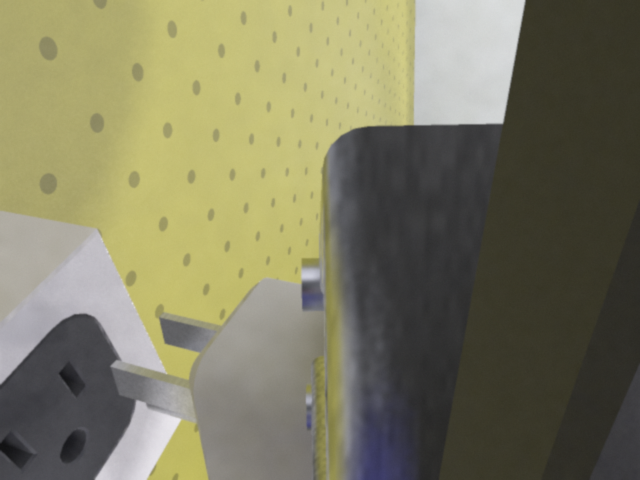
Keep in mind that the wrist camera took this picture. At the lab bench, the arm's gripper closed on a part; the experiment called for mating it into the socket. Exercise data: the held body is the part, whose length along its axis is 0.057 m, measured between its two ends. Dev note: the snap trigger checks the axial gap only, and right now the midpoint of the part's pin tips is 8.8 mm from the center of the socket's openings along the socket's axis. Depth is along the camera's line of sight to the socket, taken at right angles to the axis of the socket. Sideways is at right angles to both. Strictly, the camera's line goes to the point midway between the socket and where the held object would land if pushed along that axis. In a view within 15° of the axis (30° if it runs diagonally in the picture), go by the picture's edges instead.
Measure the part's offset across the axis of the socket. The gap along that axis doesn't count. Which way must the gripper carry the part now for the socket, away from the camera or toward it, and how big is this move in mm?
Toward the camera, 3.2 mm.
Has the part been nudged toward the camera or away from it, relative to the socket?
Away from it
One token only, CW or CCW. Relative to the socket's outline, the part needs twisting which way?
CCW
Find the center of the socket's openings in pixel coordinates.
(61, 429)
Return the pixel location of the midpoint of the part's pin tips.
(146, 372)
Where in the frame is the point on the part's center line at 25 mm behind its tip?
(276, 408)
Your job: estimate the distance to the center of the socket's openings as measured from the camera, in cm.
9.7 cm
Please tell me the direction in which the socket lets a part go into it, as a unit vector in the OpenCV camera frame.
[-0.95, -0.16, 0.28]
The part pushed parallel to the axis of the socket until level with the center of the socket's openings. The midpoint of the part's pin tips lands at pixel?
(105, 361)
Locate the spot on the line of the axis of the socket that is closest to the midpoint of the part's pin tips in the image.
(104, 444)
